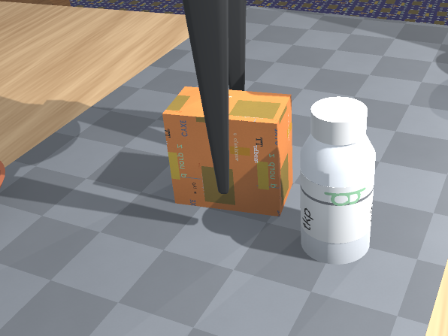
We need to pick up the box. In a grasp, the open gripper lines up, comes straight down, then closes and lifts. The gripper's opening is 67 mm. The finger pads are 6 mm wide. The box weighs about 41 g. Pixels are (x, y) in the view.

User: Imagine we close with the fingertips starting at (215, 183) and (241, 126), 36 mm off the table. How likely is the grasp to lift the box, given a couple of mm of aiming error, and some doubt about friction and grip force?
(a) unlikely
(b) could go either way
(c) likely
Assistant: c
